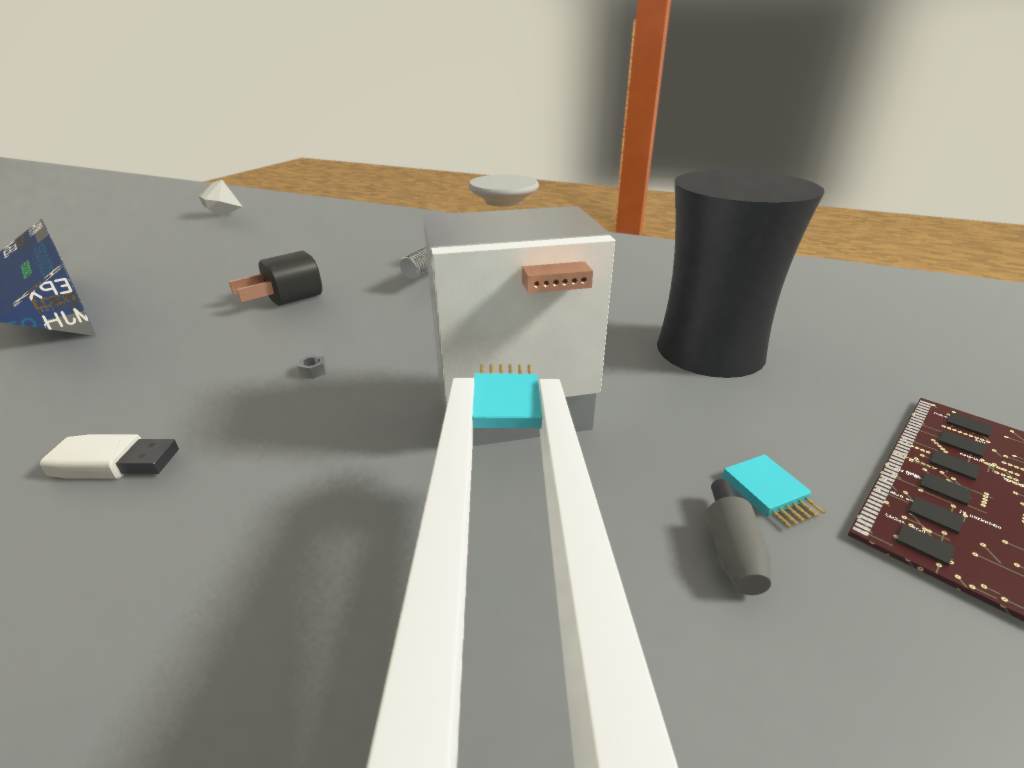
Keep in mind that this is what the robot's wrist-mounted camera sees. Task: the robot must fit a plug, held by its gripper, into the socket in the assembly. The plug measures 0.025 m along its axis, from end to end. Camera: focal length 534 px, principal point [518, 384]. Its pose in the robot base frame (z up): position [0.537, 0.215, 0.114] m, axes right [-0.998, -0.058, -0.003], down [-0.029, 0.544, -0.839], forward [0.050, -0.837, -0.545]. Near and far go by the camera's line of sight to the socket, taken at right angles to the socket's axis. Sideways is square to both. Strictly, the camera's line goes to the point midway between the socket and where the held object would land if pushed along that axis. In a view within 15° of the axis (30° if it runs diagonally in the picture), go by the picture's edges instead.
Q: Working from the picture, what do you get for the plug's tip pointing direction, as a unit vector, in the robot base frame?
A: [0.09, -1.00, 0.03]
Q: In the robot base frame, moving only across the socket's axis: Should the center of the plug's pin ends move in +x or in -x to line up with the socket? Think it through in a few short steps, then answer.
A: Move right ≈ 23.3 mm, along [-0.87, -0.24, 0.43]
Move away from the camera ≈ -11.8 mm, along [-0.41, -0.11, -0.90]
x: 23.3 × -0.87 + -11.8 × -0.41 = -15.4 mm
=> -x
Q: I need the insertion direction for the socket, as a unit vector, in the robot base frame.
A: [0.27, -0.96, 0.00]
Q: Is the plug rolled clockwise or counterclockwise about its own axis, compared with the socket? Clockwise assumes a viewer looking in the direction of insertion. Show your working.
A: Across its tip, its midline runs from [480, 365] to [530, 365]
Matched to the socket, that would run from [480, 366] to [530, 365]
So it's rolled about 2° clockwise
=> Clockwise
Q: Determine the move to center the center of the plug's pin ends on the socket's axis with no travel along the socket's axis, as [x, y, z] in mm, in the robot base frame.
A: [-15.4, -4.3, 20.6]
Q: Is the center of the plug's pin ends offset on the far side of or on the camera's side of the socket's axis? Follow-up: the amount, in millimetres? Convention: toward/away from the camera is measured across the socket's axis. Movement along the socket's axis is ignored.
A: Far side, 11.8 mm
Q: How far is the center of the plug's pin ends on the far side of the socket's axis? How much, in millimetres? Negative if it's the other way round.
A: +11.8
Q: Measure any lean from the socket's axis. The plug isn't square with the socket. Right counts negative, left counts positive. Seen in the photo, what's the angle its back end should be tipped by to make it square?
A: -10°
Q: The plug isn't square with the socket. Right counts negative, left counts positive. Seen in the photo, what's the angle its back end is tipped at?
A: 10°
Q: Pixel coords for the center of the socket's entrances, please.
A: [560, 282]
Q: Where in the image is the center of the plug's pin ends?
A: [505, 365]
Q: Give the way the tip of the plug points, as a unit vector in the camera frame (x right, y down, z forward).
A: [-0.04, -0.57, 0.82]
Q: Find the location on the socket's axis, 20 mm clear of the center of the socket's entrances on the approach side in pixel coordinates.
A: [584, 314]
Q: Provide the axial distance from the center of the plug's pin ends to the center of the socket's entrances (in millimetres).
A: 4.7 mm
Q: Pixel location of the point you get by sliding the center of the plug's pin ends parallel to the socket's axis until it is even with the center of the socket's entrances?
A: [502, 357]
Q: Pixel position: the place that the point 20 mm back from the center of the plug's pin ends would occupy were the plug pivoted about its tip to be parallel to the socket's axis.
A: [521, 407]
